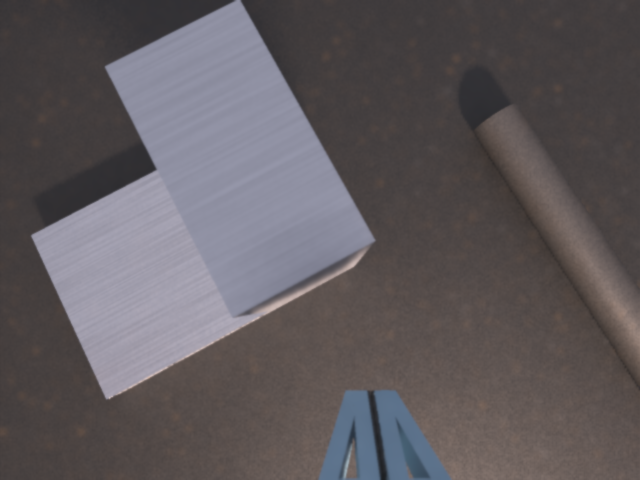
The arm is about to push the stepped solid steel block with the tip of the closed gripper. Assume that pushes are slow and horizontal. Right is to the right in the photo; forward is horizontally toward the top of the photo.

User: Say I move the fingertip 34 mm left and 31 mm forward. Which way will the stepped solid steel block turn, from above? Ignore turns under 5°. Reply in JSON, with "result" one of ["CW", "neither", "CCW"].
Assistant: {"result": "CW"}
